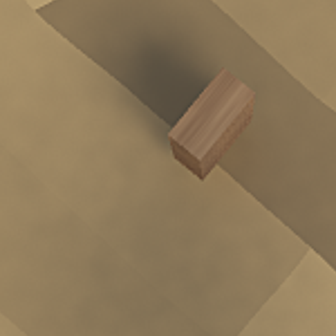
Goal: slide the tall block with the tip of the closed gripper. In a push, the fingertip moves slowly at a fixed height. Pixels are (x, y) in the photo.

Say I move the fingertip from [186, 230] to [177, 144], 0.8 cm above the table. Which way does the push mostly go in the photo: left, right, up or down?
up

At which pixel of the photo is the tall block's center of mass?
[212, 127]

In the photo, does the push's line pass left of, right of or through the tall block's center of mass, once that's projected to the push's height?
Left of it

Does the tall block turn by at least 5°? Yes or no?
Yes
